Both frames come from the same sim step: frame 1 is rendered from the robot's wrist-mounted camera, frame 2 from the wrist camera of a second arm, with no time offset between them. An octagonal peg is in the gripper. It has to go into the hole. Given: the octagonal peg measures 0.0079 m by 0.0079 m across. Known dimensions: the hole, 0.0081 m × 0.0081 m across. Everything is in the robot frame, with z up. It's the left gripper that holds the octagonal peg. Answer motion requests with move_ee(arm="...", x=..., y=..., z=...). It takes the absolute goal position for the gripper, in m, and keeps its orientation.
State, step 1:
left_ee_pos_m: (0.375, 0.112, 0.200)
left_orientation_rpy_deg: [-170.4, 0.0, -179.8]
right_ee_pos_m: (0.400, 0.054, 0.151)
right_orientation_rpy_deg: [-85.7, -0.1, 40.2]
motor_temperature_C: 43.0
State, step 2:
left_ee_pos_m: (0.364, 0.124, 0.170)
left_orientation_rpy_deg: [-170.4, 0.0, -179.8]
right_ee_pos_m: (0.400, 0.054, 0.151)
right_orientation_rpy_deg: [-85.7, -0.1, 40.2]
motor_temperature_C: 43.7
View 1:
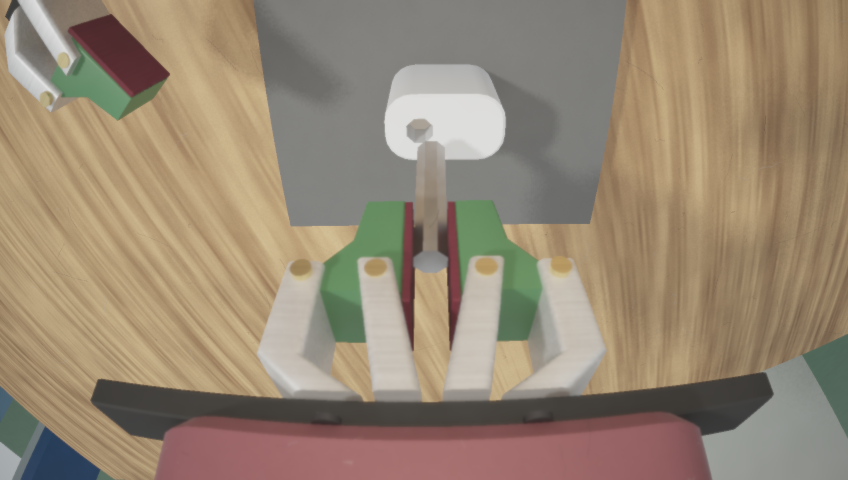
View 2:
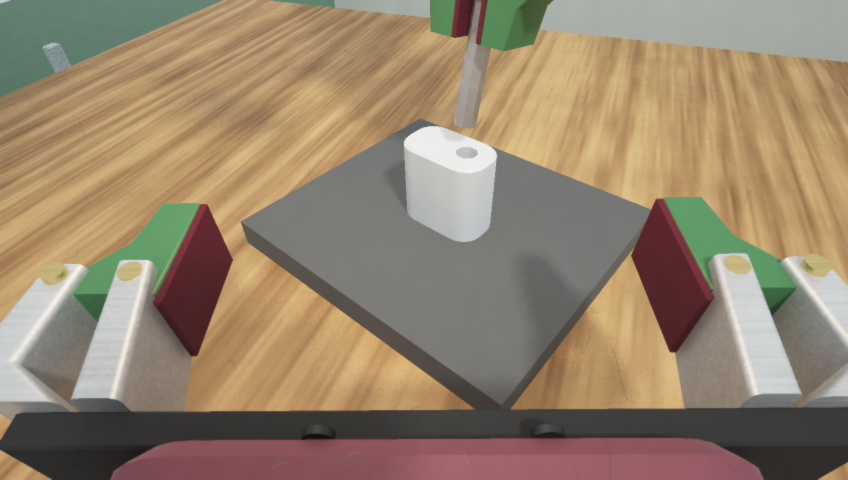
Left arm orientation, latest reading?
[-170.4, 0.0, -179.8]

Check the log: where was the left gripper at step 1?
(0.375, 0.112, 0.200)

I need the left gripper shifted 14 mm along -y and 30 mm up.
move_ee(arm="left", x=0.364, y=0.110, z=0.200)
